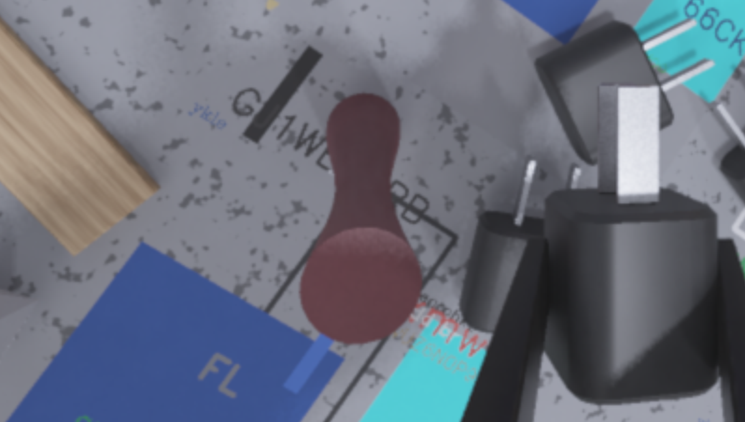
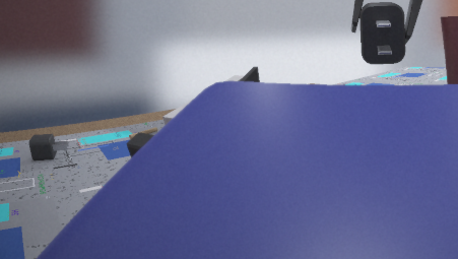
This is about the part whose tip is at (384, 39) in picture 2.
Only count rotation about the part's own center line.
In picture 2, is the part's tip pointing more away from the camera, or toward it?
Toward
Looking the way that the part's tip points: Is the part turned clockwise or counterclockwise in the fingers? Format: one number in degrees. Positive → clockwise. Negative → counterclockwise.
16.3
